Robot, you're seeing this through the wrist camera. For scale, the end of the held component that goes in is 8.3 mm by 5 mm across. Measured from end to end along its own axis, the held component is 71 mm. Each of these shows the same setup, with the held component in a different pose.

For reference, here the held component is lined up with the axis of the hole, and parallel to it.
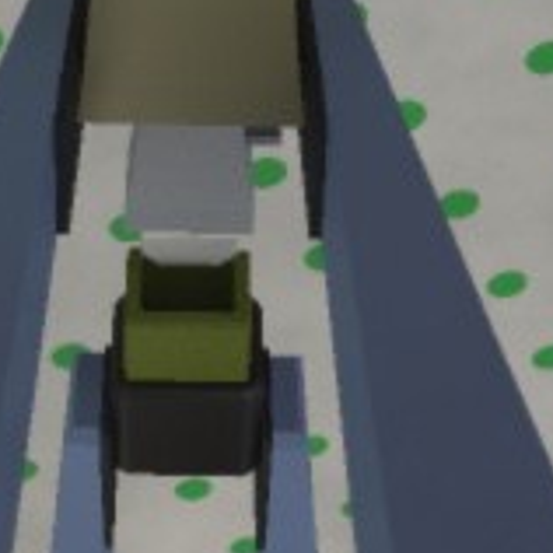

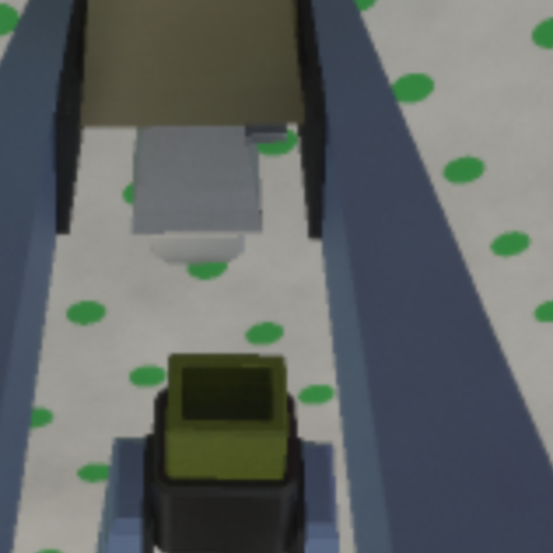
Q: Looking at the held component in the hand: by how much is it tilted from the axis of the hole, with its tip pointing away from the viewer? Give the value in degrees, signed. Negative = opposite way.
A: -3
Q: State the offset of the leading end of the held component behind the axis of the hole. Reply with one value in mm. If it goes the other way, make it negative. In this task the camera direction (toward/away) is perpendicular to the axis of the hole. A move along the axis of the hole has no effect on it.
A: +3.2
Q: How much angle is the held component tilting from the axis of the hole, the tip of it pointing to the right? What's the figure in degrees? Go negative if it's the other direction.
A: +2
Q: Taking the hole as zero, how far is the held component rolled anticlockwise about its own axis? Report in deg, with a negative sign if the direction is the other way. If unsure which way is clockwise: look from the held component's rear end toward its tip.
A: +1
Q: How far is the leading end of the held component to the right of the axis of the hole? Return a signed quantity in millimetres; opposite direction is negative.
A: -3.2

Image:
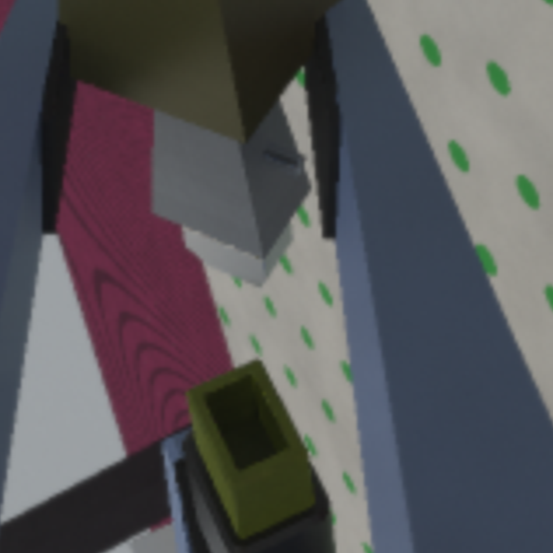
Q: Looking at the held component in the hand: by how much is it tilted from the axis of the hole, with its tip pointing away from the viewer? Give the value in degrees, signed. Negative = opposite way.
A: -3
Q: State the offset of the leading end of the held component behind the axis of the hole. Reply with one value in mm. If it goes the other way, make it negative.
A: +0.5
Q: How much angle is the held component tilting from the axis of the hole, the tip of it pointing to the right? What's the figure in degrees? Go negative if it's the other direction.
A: +1
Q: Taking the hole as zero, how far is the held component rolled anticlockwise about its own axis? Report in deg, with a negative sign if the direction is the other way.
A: +35
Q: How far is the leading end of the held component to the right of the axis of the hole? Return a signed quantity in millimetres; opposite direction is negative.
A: +2.1

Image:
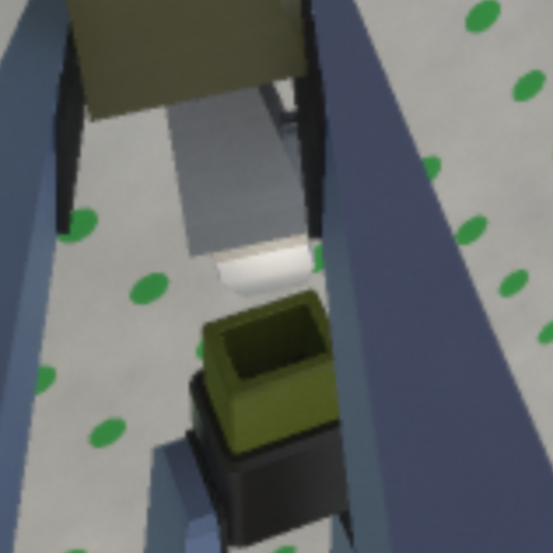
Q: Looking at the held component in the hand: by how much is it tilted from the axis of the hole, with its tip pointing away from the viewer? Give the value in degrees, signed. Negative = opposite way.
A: -9
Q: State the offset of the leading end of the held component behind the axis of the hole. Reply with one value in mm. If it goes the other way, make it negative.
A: -1.3
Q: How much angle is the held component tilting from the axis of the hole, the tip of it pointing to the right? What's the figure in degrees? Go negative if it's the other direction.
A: +13
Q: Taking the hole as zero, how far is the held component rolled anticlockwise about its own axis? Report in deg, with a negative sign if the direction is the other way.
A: -17
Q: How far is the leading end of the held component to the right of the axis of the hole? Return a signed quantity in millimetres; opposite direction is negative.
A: 0.0

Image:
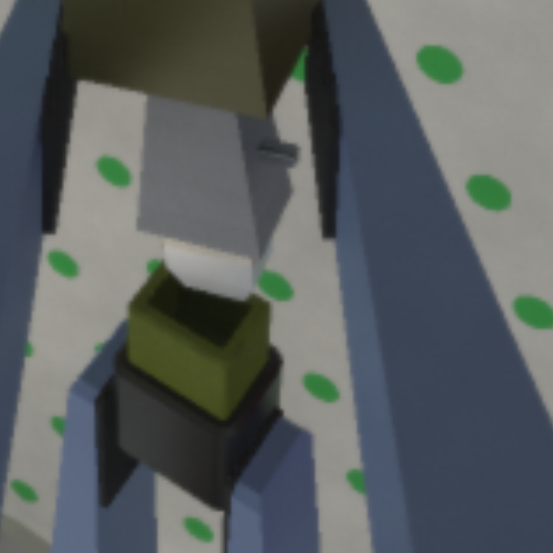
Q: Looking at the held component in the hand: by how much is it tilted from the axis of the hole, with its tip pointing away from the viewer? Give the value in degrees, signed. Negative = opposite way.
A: -10
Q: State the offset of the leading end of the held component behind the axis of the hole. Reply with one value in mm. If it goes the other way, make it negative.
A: -5.7
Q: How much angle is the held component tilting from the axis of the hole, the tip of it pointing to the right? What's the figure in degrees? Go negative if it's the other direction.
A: +5
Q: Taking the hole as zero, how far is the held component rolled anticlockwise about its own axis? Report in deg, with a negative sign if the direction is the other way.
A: +12
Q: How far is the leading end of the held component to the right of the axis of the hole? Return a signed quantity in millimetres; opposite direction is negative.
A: +2.0

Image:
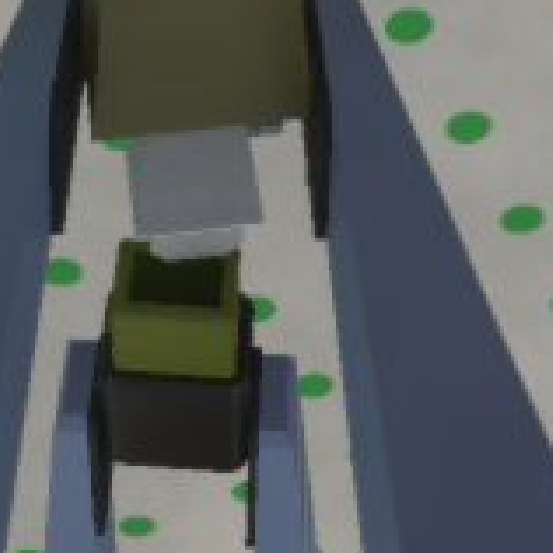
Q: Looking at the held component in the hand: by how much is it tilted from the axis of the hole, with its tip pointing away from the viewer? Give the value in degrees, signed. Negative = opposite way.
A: +2
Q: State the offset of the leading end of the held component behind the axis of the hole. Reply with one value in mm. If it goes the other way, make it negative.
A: -0.1
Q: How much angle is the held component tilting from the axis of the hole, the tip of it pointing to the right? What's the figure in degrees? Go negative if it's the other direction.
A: 0
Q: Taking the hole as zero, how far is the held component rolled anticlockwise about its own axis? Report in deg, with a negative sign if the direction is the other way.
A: +12
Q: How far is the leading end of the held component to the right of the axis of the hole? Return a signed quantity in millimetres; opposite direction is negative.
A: +1.8
